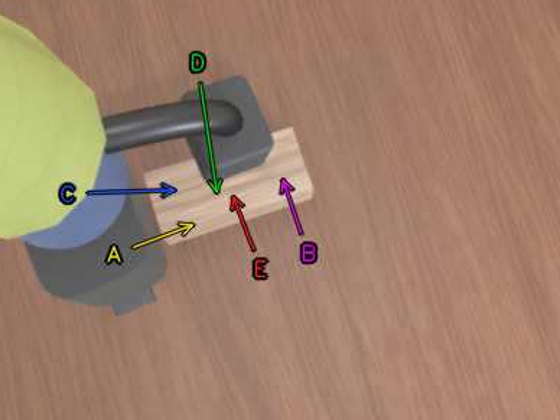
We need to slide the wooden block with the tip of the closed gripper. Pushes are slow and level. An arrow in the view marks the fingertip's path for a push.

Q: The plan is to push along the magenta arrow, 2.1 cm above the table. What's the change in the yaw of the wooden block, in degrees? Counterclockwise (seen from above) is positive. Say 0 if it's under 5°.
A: 19
